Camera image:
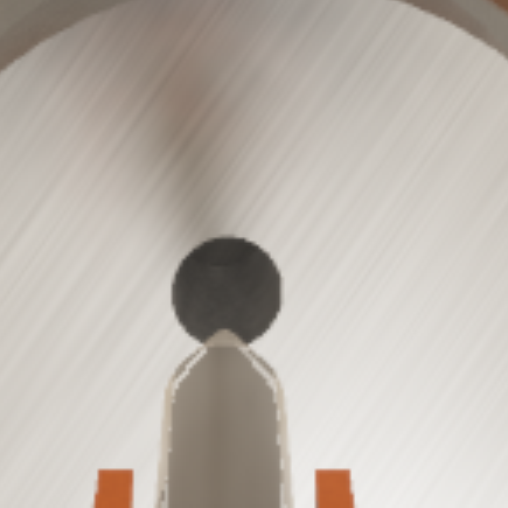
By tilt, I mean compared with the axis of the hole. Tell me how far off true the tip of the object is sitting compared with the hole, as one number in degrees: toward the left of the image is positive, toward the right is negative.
-3°
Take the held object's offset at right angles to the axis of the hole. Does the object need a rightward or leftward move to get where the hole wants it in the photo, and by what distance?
Rightward, 0.9 mm
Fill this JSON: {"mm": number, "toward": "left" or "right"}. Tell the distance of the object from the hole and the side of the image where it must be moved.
{"mm": 0.9, "toward": "right"}
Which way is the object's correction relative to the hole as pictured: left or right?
Right
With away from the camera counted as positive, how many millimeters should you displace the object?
-2.9 mm
